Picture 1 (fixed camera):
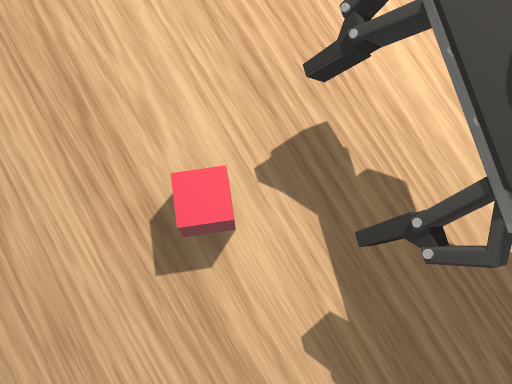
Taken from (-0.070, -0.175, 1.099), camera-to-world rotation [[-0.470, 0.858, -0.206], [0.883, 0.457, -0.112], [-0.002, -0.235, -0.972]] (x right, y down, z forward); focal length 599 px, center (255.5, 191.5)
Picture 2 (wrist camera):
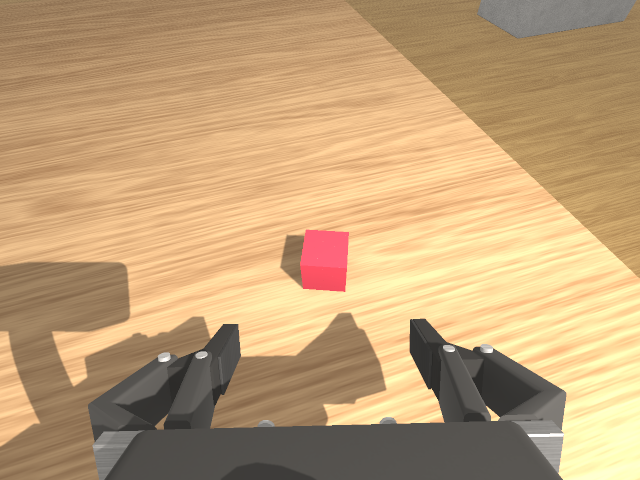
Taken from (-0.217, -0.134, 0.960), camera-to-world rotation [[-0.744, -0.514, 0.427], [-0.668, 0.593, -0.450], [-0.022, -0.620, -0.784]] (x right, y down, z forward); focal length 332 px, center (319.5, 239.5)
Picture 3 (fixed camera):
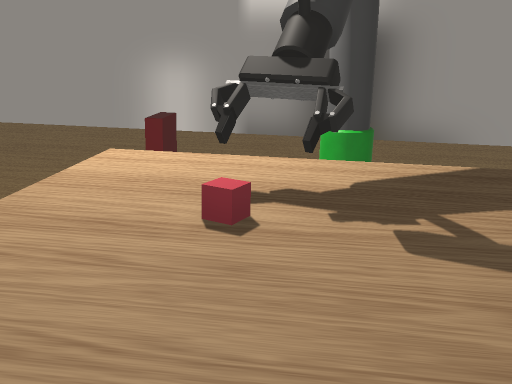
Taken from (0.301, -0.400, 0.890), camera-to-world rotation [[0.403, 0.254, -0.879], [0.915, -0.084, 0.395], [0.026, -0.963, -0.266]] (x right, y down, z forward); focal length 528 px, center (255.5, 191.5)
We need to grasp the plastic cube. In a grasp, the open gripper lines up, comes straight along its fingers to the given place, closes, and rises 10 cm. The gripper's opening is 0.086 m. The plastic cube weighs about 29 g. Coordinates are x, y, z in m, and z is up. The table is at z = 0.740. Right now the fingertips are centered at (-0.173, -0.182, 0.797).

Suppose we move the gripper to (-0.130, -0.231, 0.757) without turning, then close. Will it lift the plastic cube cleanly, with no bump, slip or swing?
Yes.

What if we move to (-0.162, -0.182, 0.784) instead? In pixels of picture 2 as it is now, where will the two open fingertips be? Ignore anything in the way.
(232, 336) and (388, 332)

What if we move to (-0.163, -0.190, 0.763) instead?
(251, 340) and (392, 336)
